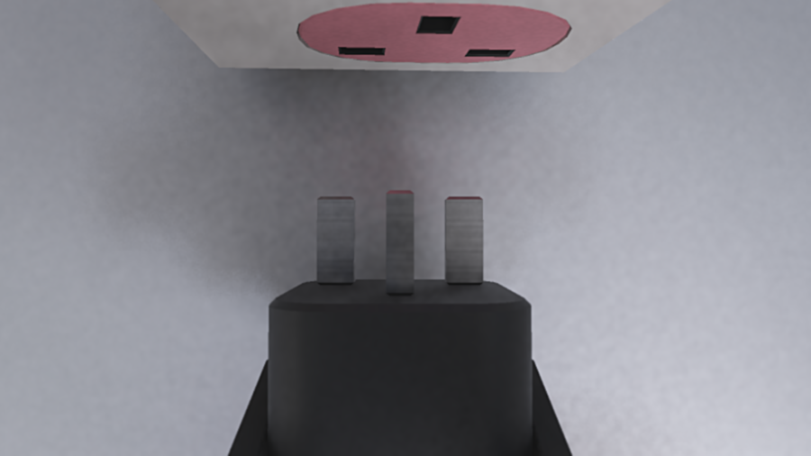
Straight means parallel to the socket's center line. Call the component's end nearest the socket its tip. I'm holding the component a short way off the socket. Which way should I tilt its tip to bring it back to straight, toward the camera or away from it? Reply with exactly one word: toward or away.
toward

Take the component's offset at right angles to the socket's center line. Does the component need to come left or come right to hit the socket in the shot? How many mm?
Right, 5.0 mm

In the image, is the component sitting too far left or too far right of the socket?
Left
